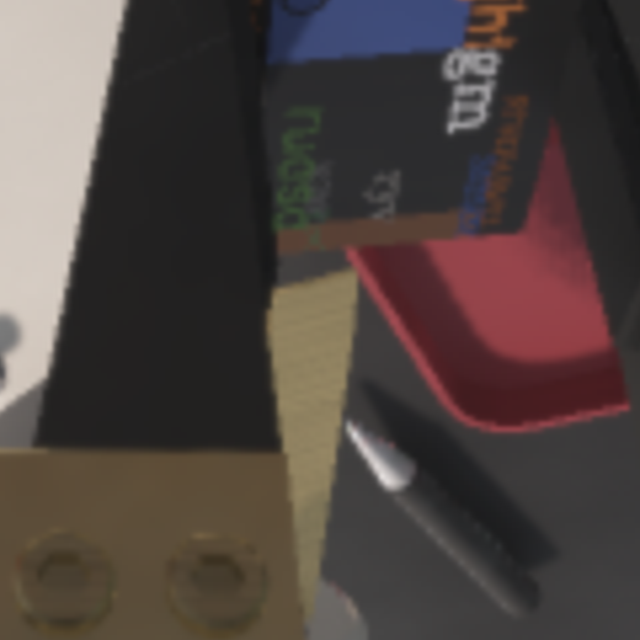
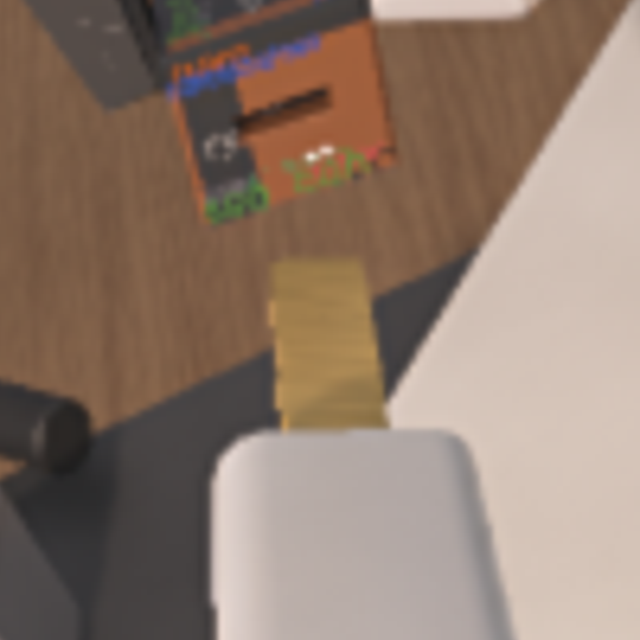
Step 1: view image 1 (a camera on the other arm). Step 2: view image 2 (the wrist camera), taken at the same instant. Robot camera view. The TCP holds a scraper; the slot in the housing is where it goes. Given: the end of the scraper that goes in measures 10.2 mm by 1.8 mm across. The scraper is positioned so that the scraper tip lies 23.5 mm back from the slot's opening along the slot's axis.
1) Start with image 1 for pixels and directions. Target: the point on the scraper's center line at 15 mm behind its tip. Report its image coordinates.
x=301, y=387
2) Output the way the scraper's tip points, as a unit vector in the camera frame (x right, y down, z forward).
[0.00, -0.83, -0.55]
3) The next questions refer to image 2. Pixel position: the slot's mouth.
x=283, y=115
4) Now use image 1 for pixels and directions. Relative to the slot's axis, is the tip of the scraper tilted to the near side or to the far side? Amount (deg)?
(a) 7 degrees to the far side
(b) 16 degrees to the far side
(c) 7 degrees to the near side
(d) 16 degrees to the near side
a
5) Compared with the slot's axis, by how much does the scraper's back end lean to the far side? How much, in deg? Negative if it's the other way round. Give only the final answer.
-7
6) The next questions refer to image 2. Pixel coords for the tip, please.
x=314, y=263
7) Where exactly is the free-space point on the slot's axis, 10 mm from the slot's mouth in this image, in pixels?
x=291, y=153
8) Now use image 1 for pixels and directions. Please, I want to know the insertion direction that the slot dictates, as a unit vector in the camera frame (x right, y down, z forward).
[-0.01, -0.75, -0.66]
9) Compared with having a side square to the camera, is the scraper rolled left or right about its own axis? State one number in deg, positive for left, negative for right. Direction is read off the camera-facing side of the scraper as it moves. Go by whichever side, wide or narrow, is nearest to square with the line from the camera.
-34
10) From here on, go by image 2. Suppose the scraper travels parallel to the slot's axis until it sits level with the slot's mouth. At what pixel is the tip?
x=295, y=168
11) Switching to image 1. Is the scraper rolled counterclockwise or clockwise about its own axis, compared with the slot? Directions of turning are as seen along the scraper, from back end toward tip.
clockwise
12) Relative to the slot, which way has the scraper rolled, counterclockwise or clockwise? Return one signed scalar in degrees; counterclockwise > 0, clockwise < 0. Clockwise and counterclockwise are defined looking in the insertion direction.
-16
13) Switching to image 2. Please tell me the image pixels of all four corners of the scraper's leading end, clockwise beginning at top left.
x=270, y=261, x=359, y=258, x=359, y=266, x=270, y=268
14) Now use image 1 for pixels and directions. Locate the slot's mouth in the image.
x=355, y=164
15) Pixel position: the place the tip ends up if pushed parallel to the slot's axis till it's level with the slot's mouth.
x=337, y=115
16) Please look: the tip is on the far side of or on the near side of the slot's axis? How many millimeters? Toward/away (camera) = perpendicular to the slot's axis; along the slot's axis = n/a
6.3 mm to the far side
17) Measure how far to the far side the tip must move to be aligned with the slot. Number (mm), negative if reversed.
-6.3
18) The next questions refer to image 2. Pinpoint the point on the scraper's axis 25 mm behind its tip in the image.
x=326, y=354
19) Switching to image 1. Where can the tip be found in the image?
x=314, y=281
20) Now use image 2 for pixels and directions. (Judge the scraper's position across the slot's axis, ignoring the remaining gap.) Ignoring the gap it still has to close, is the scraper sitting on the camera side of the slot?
No
